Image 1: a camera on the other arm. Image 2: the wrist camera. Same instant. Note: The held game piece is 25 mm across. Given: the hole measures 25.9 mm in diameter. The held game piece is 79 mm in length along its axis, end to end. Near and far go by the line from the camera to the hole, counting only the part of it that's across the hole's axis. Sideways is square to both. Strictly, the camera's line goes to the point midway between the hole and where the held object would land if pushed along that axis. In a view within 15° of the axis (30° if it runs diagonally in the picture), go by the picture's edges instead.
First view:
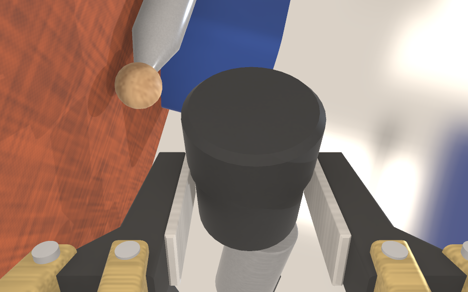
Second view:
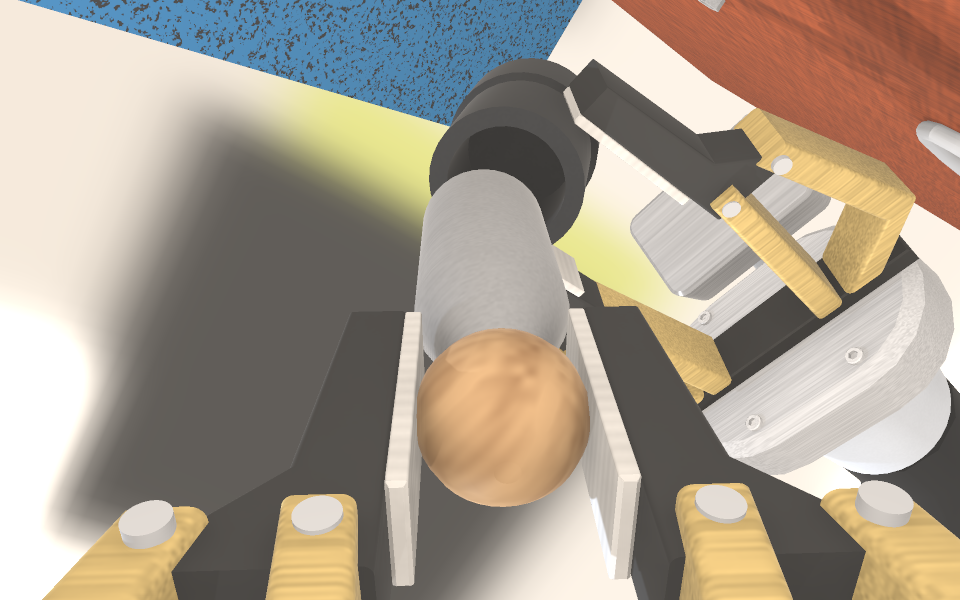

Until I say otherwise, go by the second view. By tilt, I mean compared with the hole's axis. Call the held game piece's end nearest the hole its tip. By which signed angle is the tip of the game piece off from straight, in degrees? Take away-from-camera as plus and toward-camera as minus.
+7.0°
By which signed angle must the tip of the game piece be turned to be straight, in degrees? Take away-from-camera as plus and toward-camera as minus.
-7.0°
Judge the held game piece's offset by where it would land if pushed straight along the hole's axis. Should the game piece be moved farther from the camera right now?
No
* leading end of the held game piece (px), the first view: [264, 224]
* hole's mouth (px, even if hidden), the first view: [248, 205]
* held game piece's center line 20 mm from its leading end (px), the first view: [253, 255]
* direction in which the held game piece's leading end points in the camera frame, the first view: [0.17, -0.76, -0.62]
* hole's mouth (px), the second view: [505, 185]
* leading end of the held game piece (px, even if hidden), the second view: [483, 226]
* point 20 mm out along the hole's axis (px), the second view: [489, 220]
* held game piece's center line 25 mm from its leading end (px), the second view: [488, 276]
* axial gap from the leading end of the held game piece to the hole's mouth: 10.3 mm
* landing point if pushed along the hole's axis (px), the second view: [491, 208]
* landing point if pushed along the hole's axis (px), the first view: [266, 208]
